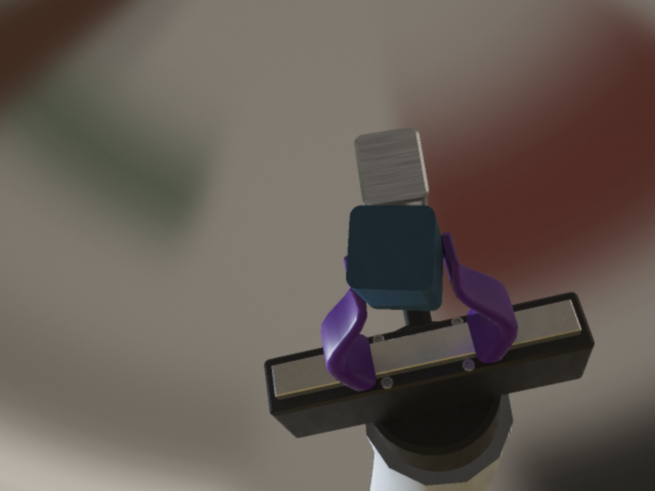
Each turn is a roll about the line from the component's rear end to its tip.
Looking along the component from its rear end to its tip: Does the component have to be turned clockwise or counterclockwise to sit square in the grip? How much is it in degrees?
15° clockwise
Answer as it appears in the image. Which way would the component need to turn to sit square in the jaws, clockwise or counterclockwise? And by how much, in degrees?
15° counterclockwise
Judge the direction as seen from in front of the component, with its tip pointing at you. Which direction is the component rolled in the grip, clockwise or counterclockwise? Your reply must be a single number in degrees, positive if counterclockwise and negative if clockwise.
-15
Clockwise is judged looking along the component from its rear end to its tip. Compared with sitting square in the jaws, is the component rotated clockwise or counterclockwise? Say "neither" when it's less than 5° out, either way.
counterclockwise
